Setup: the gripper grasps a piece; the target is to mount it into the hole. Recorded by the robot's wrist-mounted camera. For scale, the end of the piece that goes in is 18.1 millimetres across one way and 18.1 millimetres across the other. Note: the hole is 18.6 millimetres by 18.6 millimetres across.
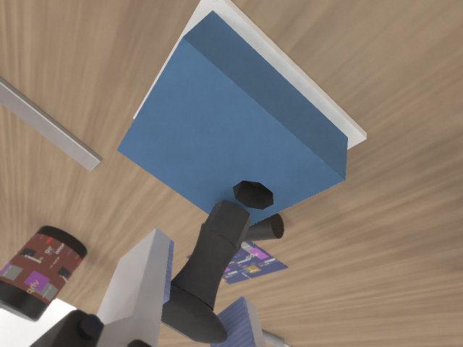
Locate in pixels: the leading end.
(233, 211)

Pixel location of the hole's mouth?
(253, 195)

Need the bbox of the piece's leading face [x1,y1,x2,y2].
[217, 200, 250, 222]

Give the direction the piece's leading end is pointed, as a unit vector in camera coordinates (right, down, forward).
[0.41, -0.73, 0.55]

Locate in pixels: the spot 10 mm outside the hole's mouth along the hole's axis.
(247, 212)

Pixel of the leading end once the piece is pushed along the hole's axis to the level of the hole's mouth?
(235, 206)

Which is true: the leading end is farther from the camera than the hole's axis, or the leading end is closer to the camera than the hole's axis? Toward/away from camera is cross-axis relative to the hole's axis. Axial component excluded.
Farther

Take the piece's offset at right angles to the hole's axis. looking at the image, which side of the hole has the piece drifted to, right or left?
left

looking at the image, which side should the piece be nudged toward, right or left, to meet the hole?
right

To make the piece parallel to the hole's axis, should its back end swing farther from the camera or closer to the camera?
Closer

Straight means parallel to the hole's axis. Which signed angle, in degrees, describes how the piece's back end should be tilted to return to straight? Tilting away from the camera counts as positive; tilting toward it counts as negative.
-7°
